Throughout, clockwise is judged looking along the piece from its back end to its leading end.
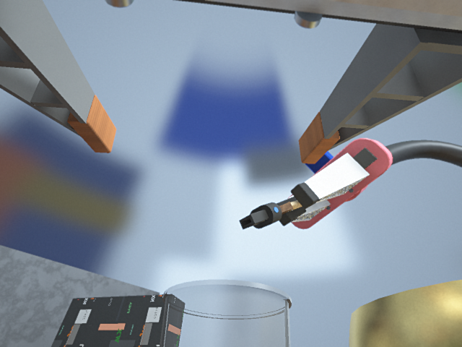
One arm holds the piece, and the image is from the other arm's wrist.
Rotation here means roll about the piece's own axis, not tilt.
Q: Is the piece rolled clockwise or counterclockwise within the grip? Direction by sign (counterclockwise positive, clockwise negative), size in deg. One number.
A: 12.9

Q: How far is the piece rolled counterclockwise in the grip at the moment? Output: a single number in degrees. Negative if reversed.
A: 12.9
